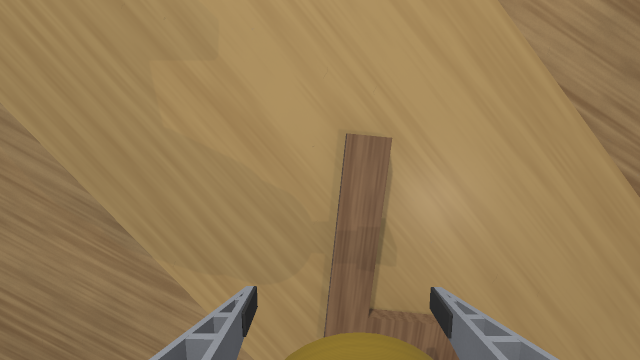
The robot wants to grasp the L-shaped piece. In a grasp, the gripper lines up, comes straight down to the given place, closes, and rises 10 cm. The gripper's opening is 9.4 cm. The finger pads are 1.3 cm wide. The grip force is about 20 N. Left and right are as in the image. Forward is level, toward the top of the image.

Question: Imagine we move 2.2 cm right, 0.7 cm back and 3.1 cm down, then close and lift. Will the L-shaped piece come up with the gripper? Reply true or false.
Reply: true
